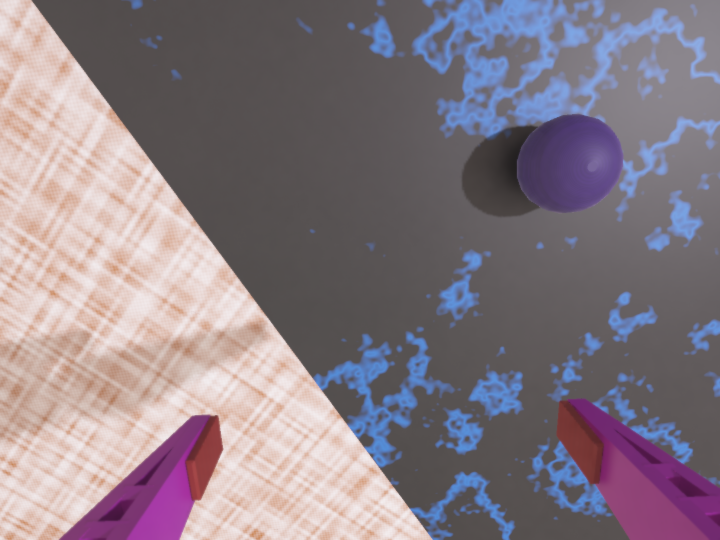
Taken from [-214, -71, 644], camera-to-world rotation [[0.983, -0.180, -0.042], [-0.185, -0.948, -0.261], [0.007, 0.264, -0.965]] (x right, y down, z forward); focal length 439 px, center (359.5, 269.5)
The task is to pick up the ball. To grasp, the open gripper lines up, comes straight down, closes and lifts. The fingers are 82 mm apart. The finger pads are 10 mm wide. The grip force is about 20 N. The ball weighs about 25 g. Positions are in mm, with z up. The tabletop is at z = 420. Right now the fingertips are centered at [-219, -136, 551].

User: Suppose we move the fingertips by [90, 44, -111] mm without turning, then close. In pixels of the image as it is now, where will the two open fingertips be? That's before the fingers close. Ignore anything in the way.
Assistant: [461, 165] and [641, 157]

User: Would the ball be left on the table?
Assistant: No.
